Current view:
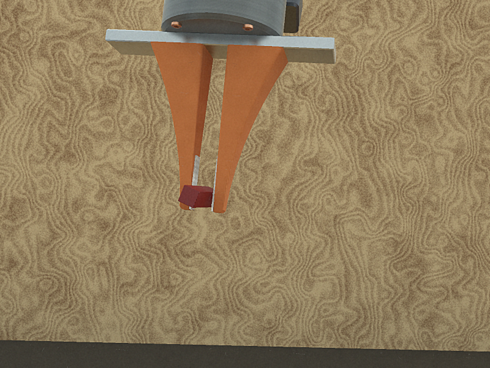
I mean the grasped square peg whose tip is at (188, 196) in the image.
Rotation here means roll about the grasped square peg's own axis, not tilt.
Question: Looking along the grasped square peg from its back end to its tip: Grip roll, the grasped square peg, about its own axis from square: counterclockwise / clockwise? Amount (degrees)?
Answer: Counterclockwise, 18.5°
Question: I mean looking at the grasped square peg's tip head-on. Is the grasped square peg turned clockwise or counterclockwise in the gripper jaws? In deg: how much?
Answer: Clockwise, 18.5°
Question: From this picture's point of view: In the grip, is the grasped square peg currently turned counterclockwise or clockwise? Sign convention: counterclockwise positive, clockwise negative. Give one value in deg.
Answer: -18.5
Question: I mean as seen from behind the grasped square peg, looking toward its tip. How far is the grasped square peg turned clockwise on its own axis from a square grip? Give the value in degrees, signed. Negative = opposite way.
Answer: -18.5
